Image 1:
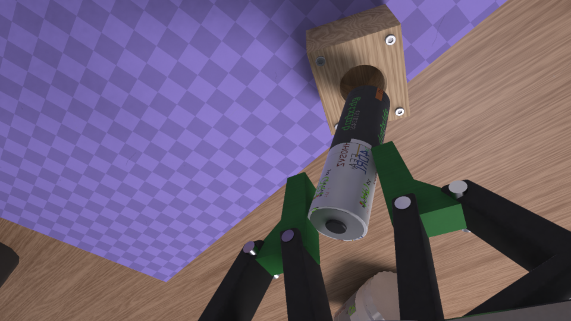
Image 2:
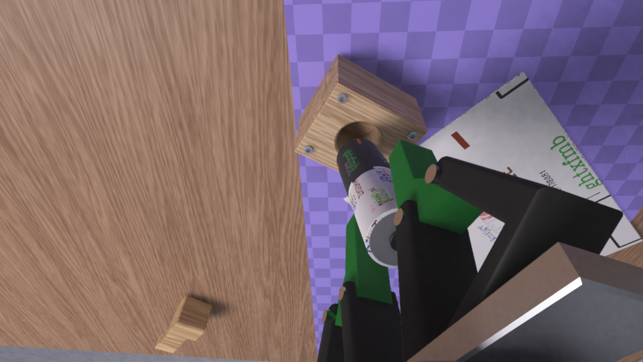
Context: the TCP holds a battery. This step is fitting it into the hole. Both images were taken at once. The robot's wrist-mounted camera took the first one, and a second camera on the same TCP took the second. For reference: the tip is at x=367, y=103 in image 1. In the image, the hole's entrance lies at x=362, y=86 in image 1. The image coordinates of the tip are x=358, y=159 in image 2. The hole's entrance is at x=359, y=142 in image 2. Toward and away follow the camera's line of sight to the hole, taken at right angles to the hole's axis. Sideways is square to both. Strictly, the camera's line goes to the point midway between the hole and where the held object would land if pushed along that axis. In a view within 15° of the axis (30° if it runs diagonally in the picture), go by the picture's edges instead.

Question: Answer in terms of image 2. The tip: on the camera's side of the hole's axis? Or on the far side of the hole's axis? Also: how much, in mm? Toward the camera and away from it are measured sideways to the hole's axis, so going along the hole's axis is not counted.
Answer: 1 mm to the camera's side

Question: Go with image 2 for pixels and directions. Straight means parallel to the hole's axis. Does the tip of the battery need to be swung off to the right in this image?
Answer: Yes.

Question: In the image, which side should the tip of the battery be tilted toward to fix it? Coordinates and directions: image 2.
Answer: Right

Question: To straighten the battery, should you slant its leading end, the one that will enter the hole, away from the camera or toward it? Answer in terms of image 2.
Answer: toward

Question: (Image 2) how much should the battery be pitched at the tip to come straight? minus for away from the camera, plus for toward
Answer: +16°

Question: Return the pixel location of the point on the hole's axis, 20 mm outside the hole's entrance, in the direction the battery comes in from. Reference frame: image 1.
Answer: x=368, y=106

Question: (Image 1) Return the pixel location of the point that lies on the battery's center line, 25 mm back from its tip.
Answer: x=358, y=137

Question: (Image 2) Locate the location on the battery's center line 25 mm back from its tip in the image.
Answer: x=369, y=179

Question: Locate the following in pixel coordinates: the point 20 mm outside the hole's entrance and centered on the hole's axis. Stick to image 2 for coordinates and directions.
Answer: x=361, y=166

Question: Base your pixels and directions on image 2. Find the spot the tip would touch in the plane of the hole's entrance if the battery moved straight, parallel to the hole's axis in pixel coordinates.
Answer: x=356, y=141

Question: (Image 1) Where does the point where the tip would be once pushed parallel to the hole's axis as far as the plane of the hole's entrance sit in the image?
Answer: x=363, y=88

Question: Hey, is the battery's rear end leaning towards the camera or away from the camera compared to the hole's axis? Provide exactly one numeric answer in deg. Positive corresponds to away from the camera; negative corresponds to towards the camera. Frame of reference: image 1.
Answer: 1
